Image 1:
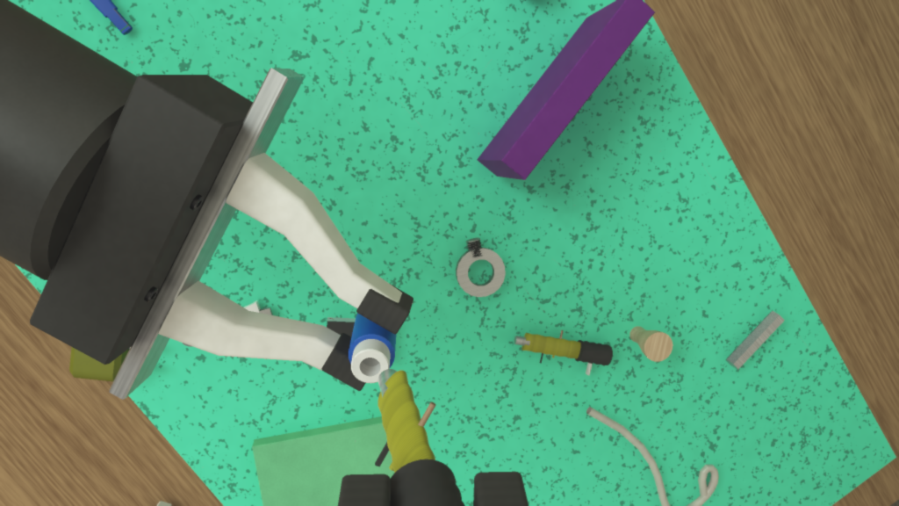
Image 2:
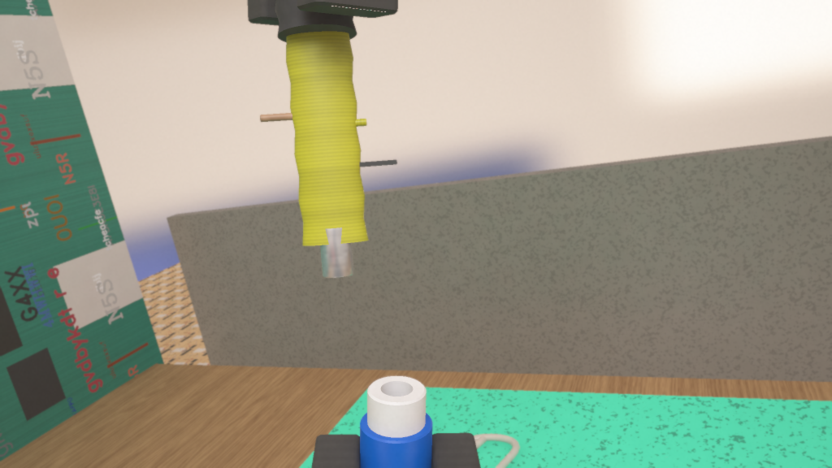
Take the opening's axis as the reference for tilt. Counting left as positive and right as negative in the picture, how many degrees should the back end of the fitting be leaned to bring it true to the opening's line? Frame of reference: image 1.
10.4°
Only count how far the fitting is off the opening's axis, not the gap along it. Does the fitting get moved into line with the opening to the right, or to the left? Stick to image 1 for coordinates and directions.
left
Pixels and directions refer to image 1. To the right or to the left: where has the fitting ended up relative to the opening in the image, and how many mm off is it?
To the right, 5.7 mm
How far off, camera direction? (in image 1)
10.1 mm too close to the camera.
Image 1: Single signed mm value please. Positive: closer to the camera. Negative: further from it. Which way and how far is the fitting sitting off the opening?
10.1
